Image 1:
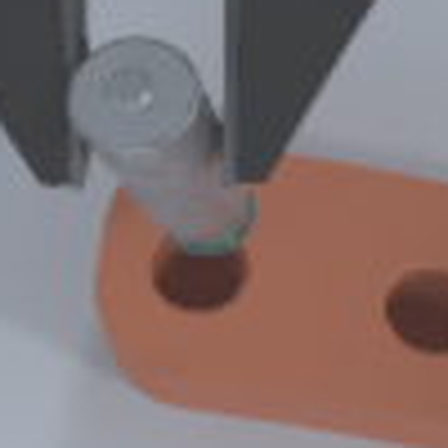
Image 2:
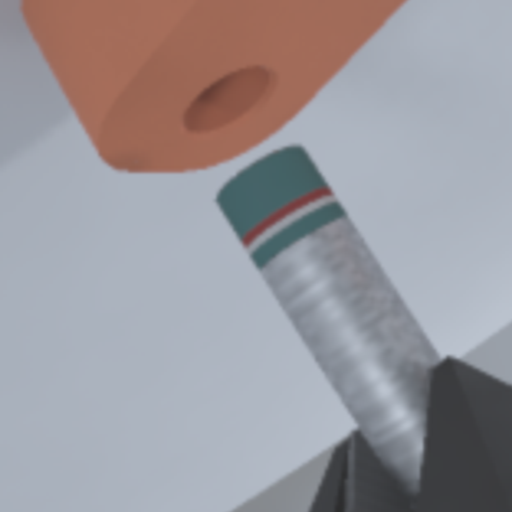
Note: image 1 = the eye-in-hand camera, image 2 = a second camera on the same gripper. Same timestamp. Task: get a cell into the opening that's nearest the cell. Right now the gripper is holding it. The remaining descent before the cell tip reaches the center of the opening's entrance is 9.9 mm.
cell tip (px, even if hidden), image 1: (207,212)
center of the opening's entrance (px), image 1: (197,268)
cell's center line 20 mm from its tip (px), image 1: (179,167)
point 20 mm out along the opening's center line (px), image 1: (195,213)
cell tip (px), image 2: (258,171)
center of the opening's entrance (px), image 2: (229,104)
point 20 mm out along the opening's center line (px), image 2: (329,250)
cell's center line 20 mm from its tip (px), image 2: (365,339)
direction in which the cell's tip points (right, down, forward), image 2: [-0.54, -0.82, 0.18]
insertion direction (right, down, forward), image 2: [-0.55, -0.76, 0.34]
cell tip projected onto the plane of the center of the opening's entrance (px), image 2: (209,99)
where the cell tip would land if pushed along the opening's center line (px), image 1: (207,239)
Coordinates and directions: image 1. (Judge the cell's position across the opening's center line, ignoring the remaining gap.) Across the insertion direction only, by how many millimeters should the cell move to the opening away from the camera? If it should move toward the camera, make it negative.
-3.6 mm
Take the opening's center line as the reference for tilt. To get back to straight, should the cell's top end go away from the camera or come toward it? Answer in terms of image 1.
Away
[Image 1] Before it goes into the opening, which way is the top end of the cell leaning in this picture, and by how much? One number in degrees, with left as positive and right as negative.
7°
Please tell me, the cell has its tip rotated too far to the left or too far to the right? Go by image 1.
Too far to the right.
